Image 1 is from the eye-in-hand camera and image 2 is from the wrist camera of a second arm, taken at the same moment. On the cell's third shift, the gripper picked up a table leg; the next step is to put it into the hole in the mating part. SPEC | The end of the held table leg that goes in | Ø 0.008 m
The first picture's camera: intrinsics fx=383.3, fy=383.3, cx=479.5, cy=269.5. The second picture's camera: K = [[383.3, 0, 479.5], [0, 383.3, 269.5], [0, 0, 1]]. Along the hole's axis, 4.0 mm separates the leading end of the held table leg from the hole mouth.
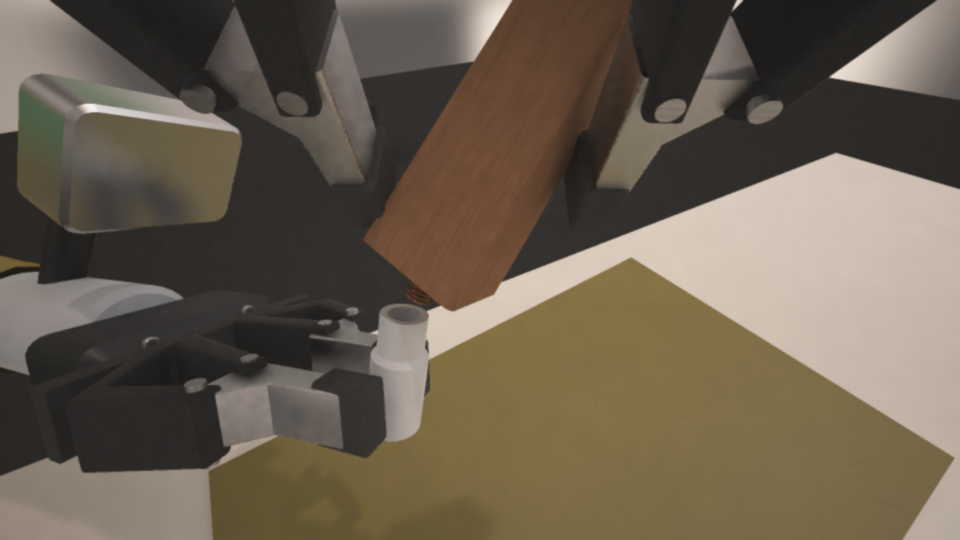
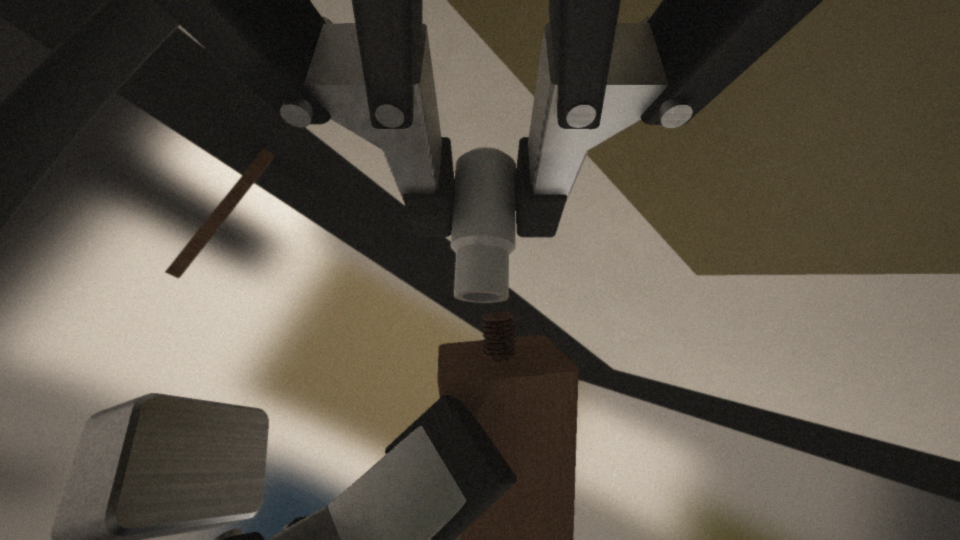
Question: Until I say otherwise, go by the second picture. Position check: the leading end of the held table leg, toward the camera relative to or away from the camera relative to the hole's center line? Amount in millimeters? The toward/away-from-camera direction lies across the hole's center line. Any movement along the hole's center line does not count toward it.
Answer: 1.2 mm away
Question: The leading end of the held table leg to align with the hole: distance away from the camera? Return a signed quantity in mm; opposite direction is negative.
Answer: -1.2
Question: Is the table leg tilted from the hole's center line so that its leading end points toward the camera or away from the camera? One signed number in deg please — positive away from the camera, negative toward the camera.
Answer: -22
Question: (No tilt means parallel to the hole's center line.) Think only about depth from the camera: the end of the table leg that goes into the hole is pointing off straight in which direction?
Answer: Toward the camera
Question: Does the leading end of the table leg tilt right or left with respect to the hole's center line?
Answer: Left
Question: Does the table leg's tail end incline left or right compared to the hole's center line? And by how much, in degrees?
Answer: 5 degrees right
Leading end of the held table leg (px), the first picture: [417, 296]
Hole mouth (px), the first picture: [404, 313]
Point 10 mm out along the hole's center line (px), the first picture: [408, 279]
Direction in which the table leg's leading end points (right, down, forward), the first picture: [-0.52, 0.80, 0.30]
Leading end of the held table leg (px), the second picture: [497, 315]
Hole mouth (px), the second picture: [481, 297]
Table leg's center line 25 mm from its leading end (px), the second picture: [503, 414]
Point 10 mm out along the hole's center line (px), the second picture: [479, 338]
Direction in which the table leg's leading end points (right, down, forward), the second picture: [-0.06, -0.99, -0.09]
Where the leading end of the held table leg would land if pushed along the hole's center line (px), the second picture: [497, 298]
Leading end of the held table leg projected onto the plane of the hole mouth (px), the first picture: [415, 310]
